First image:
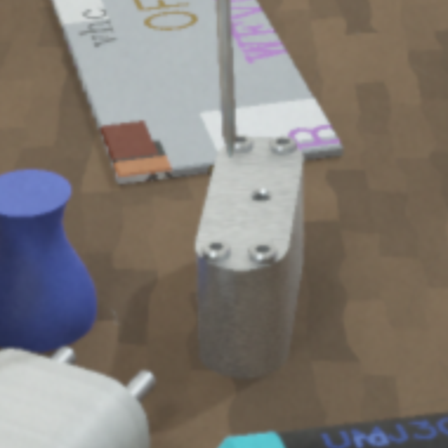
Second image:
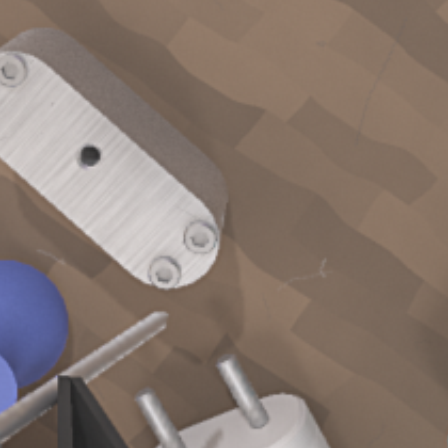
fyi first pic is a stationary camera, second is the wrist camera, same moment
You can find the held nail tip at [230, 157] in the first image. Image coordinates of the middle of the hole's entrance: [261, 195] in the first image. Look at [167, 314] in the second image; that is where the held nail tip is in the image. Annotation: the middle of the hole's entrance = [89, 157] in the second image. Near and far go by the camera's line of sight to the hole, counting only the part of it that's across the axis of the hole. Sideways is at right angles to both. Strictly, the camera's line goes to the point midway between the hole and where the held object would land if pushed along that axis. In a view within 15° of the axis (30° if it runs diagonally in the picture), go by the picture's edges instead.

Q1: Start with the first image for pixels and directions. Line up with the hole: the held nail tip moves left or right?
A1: Right
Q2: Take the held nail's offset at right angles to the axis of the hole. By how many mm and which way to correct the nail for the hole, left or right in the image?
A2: 6.3 mm right
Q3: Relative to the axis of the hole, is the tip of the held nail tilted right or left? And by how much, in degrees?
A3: Right, 2°
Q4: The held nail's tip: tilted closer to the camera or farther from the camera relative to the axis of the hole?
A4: Closer
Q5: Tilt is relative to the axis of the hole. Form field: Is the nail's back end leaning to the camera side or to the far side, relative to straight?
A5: The back end leans 17° to the far side.
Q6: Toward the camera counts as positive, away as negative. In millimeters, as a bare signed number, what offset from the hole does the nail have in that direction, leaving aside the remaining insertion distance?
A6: 25.1
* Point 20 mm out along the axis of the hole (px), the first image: [260, 115]
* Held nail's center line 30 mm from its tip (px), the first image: [223, 11]
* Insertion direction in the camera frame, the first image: [0.07, 0.87, 0.48]
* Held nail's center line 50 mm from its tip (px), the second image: [24, 412]
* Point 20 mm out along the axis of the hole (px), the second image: [68, 189]
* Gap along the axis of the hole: 24.0 mm
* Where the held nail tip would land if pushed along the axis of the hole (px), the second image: [181, 261]
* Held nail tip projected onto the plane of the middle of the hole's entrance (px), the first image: [232, 257]
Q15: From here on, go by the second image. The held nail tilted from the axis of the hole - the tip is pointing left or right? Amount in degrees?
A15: Right, 17°
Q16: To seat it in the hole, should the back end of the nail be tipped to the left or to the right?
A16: right
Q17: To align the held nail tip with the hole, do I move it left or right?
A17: Left
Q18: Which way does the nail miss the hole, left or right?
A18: right
